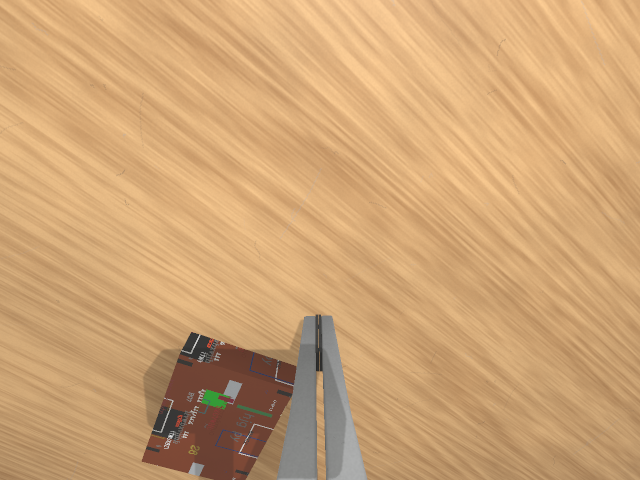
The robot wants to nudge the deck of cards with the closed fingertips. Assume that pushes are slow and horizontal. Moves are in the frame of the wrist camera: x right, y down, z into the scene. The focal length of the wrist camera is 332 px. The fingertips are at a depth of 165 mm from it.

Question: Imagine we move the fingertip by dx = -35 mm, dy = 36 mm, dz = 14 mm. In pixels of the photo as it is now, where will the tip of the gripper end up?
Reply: (252, 383)

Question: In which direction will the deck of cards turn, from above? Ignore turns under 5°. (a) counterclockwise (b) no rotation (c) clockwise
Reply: b
